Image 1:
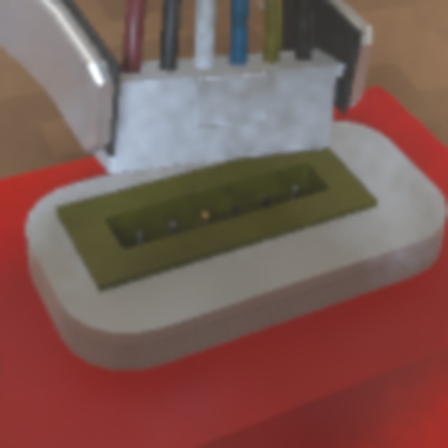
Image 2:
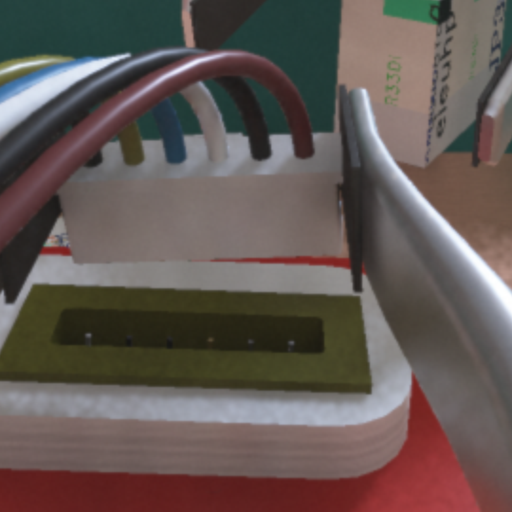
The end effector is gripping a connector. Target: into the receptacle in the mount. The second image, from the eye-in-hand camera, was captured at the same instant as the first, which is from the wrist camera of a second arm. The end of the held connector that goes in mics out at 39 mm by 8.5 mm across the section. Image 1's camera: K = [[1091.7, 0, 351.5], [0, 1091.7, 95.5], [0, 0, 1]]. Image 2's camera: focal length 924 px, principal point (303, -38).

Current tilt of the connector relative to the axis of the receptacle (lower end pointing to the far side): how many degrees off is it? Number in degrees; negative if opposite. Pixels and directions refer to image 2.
12
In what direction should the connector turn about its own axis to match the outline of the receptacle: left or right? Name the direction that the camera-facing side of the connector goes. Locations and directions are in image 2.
Right
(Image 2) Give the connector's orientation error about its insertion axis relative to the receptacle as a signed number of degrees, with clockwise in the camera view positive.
3°
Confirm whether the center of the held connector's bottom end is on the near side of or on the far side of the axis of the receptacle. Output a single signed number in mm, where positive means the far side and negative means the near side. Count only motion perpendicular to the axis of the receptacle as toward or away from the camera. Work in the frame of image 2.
2
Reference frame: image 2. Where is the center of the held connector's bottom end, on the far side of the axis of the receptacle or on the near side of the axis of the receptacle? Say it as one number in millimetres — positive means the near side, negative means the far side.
-2
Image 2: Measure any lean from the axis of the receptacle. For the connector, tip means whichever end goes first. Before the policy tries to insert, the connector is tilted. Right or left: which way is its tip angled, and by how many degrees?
Right, 8 degrees
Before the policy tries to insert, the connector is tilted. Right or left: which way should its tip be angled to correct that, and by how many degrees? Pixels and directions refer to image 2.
Left, 8 degrees
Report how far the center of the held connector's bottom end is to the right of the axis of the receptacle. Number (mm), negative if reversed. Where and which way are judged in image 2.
2
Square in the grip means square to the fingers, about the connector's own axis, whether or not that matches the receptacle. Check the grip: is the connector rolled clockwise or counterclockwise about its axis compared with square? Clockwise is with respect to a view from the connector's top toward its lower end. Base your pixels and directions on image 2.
Clockwise
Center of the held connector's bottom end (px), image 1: (216, 151)
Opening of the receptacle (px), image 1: (220, 203)
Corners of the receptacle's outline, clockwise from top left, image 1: (103, 218), (306, 161), (331, 189), (122, 250)
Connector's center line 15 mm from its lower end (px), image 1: (221, 65)
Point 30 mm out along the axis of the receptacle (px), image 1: (226, 56)
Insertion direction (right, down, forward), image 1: [-0.09, 0.84, 0.54]
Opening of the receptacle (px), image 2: (190, 330)
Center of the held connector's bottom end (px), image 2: (209, 240)
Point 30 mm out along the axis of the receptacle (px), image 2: (196, 140)
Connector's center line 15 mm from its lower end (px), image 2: (197, 157)
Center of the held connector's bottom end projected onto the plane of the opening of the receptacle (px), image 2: (207, 321)
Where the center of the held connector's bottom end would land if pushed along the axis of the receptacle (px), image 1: (214, 213)
